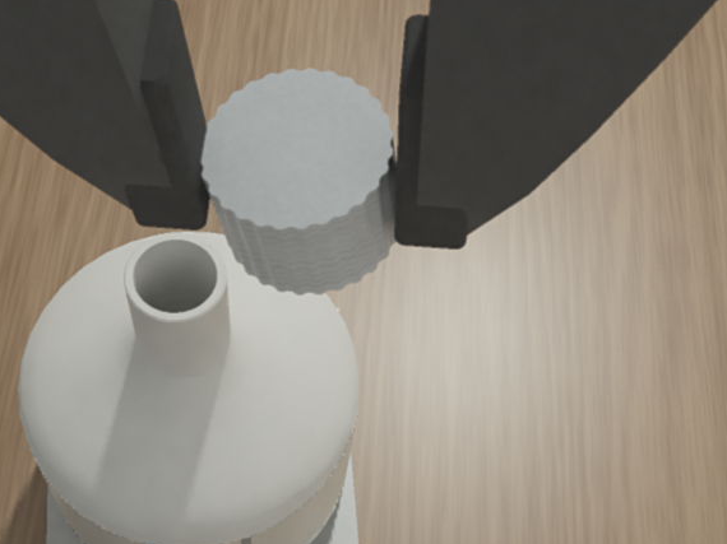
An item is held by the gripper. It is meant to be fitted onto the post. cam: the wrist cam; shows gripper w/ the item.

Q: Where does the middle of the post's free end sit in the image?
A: [175, 275]
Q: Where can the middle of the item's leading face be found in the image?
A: [313, 217]
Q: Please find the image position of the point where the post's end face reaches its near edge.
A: [176, 321]
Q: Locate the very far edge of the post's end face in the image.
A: [174, 231]
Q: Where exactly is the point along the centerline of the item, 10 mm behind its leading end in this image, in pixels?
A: [301, 168]
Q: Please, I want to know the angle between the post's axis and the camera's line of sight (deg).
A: 29
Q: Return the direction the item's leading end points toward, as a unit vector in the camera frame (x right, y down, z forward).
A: [0.09, 0.42, 0.90]
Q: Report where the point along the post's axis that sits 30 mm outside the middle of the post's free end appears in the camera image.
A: [156, 145]
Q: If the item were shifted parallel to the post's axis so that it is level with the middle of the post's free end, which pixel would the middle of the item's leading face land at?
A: [308, 302]
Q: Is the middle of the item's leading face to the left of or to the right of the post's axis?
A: Right
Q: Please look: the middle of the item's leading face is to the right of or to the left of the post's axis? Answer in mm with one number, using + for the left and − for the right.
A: -17.6
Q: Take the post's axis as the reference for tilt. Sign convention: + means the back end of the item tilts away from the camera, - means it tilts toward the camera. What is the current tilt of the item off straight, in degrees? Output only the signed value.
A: +2
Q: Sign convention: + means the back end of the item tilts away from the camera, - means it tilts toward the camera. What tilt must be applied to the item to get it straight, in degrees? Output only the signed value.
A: -2
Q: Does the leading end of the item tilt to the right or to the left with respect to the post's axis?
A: Right
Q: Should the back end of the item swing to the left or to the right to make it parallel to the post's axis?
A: Right
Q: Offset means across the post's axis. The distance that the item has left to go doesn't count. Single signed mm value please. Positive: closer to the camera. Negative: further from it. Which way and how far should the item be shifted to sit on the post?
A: -4.9
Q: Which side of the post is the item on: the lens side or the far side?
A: the lens side
